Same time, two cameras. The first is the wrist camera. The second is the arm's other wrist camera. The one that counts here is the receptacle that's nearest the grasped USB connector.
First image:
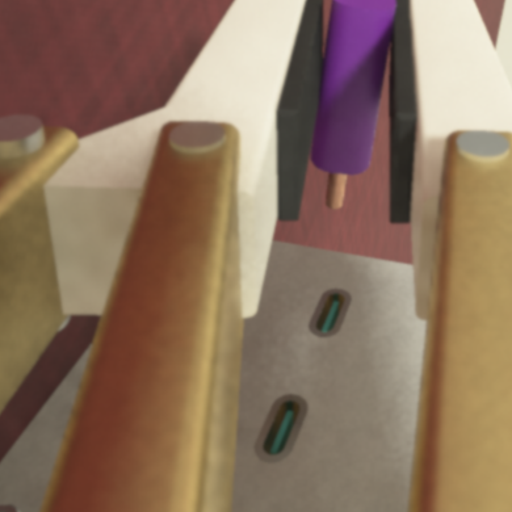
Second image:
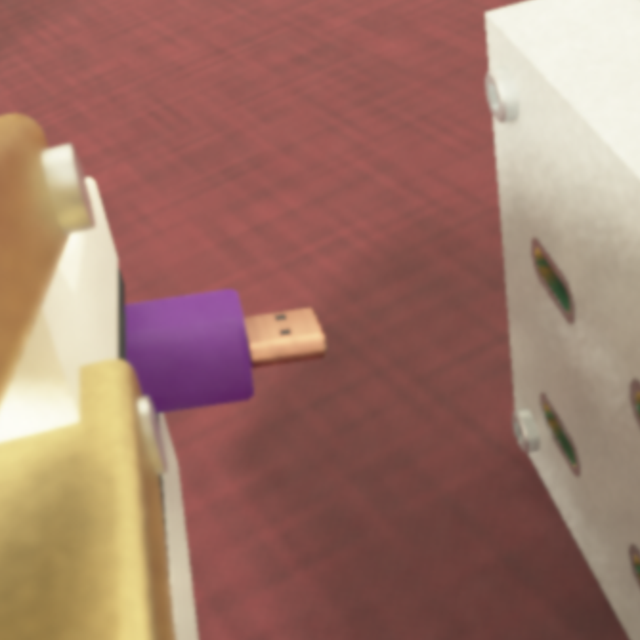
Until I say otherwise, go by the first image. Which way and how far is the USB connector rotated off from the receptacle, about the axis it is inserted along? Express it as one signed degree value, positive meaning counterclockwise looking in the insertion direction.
+13.4°
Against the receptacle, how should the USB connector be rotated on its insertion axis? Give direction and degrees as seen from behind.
Clockwise 13.4°
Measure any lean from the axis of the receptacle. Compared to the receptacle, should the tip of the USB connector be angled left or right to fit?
Right.
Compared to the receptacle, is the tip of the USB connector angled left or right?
Left.
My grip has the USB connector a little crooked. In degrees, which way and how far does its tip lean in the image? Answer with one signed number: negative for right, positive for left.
6.5°
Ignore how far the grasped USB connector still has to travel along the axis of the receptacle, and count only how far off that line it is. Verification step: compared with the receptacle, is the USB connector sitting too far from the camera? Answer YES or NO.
YES
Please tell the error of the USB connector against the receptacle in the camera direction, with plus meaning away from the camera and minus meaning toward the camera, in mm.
+1.3 mm
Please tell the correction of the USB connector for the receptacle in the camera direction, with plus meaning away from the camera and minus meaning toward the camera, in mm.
-1.3 mm
